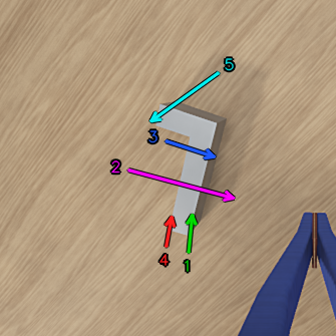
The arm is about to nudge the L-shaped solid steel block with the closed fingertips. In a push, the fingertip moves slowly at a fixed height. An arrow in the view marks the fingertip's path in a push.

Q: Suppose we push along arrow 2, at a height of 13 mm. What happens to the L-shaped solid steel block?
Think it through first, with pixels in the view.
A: The push goes from (129, 170) to (233, 198).
In the view, it goes mostly right.
The center of mass is at (194, 163).
The push's line passes below the center of mass.
Pushing right, below the center of mass, turns it counterclockwise.
Answer: It slides, and turns counterclockwise by about 50° (seen from above).
